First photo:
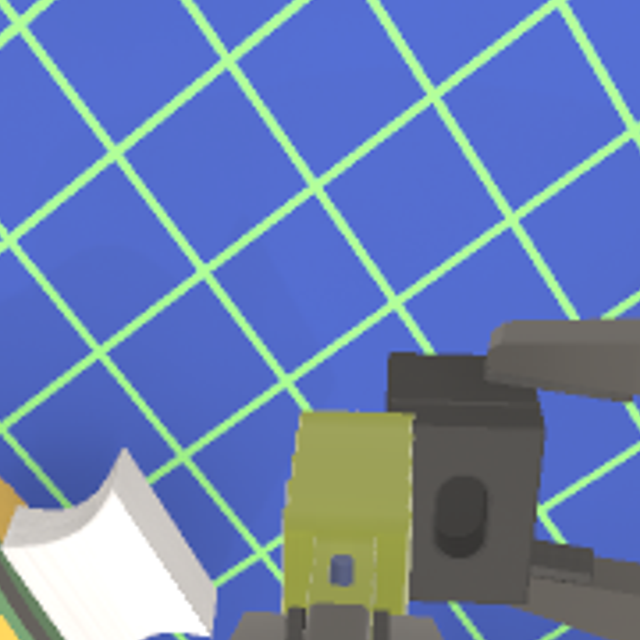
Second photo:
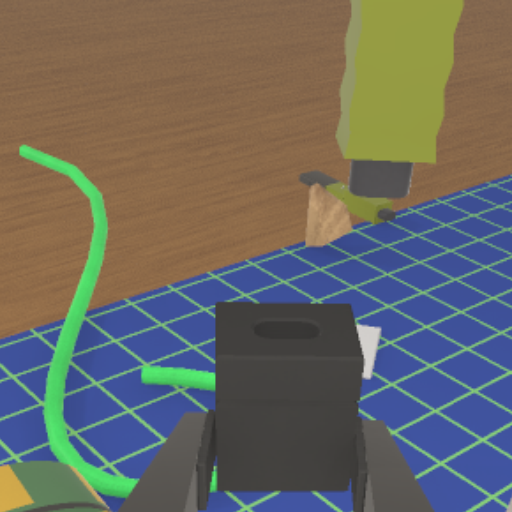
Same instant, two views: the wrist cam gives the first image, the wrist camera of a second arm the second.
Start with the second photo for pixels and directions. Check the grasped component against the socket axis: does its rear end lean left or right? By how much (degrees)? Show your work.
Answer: Leading end at (378, 192)
20 mm back along its center line: (400, 27)
If it were straight, that would be at (397, 28)
The difference has a component of 2.9 px right
At about 8.08 px/mm, that's 2.9 / 8.08 = 0.4 mm
Its rear end leans asin(0.4 / 20) = 1° that way, so its leading end points left
=> right, 1 deg

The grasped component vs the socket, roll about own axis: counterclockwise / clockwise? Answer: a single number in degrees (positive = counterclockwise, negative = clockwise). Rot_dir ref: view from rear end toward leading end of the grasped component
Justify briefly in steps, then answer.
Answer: Across its leading end, its midline runs from (349, 191) to (406, 193)
Matched to the socket, that would run from (349, 191) to (406, 193)
So it's rolled about 0°
=> 0

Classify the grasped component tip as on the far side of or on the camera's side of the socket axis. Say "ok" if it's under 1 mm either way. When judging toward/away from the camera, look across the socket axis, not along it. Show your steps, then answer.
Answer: The second photo: leading end at (378, 192), socket at (287, 328)
The first photo: leading end at (356, 454), socket at (461, 519)
Let g be the gap along the axis, d the offset away from the second photo's camera, and s the offset to the right in the second photo
s ≈ 11.0 mm
In the second photo it looks 19.1 mm out along the axis: 0.88 g + 0.47 d - 0.02 s = 19.1
In the first photo it looks -9.2 mm across the axis (right is positive): -0.95 d + 0.31 s = -9.2
Solving: g = 14.9 mm, d = 13.3 mm
=> far side

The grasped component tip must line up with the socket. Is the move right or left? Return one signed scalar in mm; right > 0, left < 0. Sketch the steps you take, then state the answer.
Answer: Leading end at (378, 192), socket at (287, 328)
Gap along the axis ≈ 14.8 mm
Pushed straight in, it lands at (366, 291)
Its miss has a component of 75.7 px right
Scale that way ≈ 6.86 px/mm
Offset = 75.7 / 6.86 = 11.0 mm
=> -11.0
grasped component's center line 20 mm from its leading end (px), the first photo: (349, 538)
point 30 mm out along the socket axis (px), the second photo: (299, 94)
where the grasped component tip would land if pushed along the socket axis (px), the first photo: (356, 398)

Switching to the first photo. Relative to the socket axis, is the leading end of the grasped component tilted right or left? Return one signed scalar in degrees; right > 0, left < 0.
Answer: 1

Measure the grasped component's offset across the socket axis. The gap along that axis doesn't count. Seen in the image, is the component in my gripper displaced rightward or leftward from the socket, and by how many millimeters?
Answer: Leftward, 10.1 mm

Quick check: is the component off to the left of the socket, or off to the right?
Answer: It's off to the left.
